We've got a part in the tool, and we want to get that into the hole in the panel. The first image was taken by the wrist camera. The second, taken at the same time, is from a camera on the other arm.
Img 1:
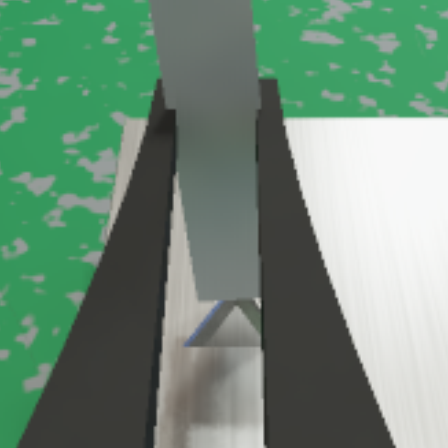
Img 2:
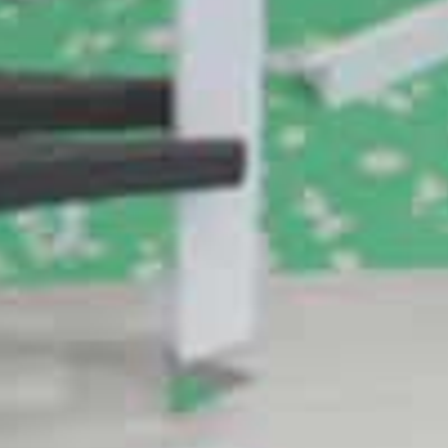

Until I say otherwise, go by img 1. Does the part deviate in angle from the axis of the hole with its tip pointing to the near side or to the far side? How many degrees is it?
far side, 0.2°
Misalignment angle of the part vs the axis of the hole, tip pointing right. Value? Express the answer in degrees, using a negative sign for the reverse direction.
5.2
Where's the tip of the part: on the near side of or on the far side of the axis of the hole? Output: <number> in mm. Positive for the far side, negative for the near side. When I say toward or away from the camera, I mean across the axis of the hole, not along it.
1
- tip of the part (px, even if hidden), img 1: [238, 286]
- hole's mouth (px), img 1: [236, 322]
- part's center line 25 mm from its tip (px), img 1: [226, 189]
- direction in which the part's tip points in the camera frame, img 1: [0.09, 0.83, 0.56]
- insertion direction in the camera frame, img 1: [0.00, 0.83, 0.56]
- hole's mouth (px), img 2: [198, 378]
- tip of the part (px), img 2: [202, 340]
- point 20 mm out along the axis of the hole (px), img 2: [200, 294]
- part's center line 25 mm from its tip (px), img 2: [203, 221]
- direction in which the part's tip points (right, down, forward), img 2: [-0.03, 0.77, 0.64]
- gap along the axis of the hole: 10 mm
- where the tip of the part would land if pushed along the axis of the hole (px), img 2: [201, 380]
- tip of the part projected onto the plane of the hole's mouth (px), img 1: [238, 320]
